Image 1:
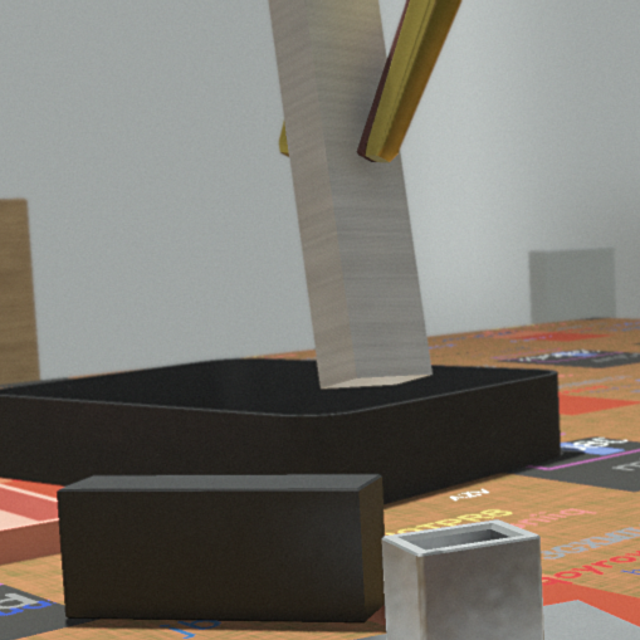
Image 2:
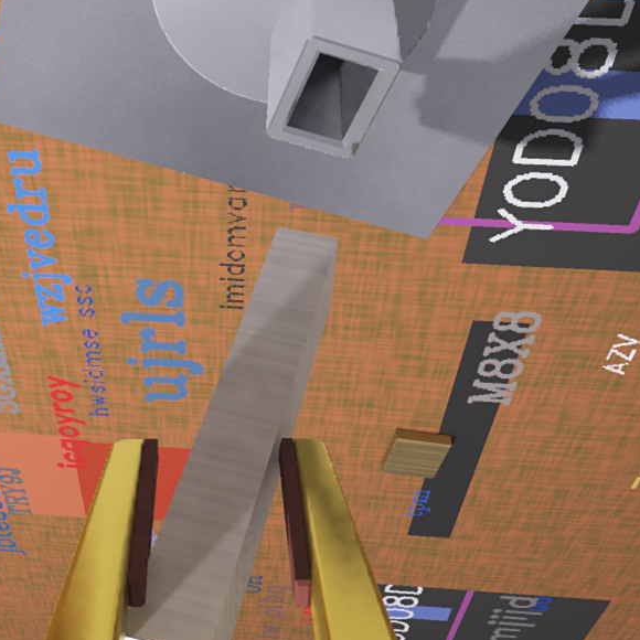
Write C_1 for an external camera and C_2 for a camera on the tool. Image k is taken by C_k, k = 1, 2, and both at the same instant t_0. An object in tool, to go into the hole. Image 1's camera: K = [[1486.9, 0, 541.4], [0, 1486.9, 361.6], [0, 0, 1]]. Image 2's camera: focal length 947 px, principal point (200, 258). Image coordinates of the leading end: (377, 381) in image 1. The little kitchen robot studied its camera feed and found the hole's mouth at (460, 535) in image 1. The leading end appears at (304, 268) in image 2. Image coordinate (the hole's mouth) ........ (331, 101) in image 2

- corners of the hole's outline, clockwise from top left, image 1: (403, 536), (490, 524), (518, 534), (428, 548)
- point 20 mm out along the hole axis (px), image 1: (455, 426)
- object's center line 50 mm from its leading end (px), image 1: (338, 104)
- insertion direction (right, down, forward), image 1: [0.04, 0.99, 0.10]
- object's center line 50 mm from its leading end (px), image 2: (224, 503)
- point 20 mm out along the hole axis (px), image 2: (333, 172)
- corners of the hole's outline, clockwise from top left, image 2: (319, 55), (379, 73), (342, 144), (286, 128)
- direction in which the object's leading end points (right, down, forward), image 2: [0.30, -0.65, 0.70]
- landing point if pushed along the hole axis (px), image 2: (305, 159)
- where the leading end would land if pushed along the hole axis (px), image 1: (385, 547)

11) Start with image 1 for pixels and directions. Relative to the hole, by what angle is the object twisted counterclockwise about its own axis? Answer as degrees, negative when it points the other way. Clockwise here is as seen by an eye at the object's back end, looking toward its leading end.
+18

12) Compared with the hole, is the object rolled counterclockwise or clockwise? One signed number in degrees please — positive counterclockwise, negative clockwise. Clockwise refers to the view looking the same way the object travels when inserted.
+18

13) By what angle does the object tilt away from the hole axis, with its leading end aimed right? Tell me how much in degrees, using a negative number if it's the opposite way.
+5

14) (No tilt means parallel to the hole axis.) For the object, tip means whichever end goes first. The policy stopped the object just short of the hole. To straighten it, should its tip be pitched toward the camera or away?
Its tip should be pitched away from the camera.

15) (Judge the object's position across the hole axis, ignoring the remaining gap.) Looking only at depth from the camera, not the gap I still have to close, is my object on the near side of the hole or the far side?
It's on the near side.

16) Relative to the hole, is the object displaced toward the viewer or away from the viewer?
Toward the viewer
